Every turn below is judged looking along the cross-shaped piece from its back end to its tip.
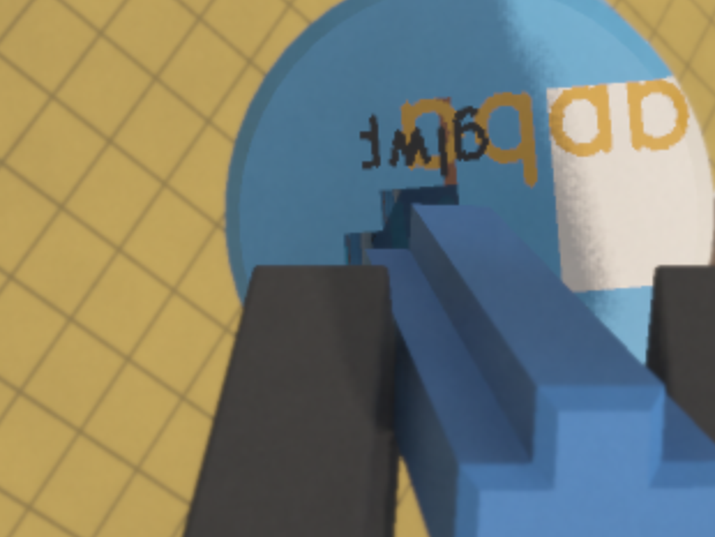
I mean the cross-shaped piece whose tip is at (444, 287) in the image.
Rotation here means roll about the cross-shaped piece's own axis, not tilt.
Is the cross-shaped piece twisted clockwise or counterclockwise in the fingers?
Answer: clockwise
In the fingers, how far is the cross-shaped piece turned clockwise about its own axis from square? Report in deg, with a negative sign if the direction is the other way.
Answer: +3
